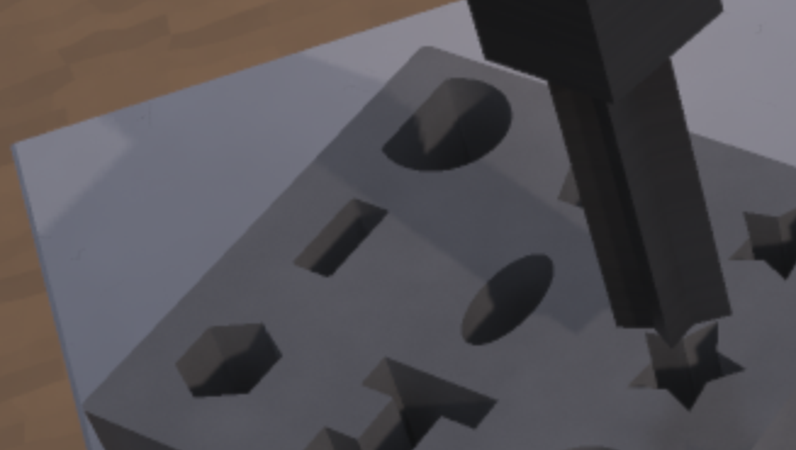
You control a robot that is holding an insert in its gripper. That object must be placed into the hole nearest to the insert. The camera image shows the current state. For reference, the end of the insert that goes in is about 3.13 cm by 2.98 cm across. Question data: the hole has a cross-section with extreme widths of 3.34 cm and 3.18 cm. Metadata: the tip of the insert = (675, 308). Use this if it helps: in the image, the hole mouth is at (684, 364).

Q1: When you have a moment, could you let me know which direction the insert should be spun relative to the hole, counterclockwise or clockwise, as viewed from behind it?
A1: Counterclockwise
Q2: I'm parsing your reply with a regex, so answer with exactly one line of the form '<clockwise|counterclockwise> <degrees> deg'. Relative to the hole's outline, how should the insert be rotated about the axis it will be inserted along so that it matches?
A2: counterclockwise 6 deg
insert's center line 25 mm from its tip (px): (657, 237)
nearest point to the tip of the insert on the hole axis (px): (672, 310)
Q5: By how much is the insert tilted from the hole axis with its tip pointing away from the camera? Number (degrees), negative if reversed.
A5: -7
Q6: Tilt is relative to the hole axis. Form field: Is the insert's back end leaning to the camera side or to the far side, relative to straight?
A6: The back end leans 7° to the far side.
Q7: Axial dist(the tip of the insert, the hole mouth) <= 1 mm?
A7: no
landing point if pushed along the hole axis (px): (688, 362)
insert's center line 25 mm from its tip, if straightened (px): (660, 244)
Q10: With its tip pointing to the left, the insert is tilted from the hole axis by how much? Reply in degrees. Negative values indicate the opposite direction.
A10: -1
